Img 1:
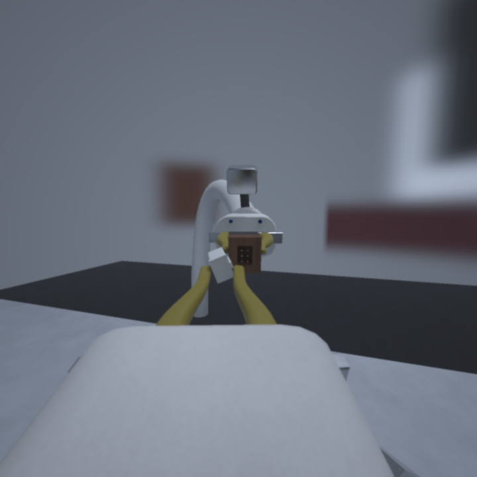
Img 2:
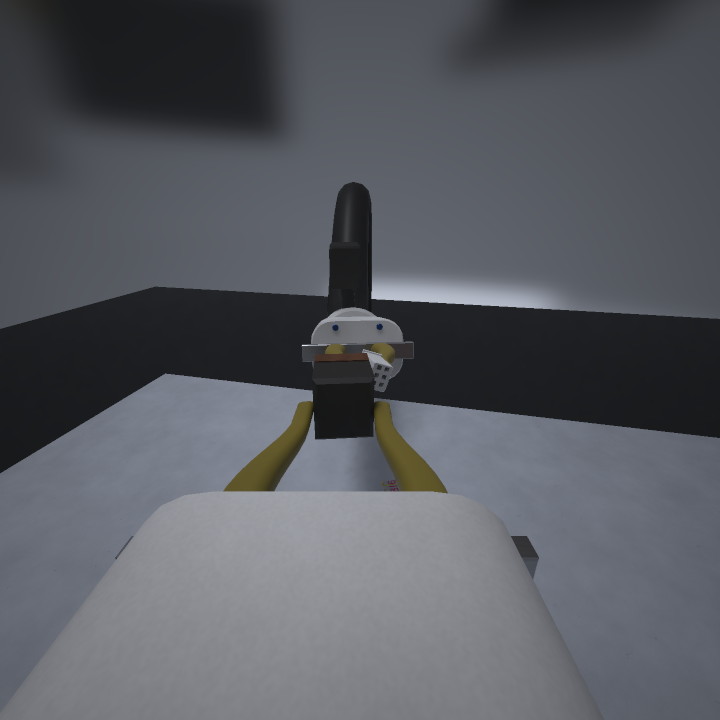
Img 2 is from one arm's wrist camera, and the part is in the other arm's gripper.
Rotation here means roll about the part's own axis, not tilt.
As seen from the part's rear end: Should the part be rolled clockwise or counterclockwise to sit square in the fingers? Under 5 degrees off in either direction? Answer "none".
Clockwise
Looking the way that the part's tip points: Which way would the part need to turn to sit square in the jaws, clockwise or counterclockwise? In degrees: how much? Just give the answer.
Clockwise, 20.0 degrees
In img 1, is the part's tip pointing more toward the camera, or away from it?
Away
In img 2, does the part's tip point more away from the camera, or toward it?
Toward
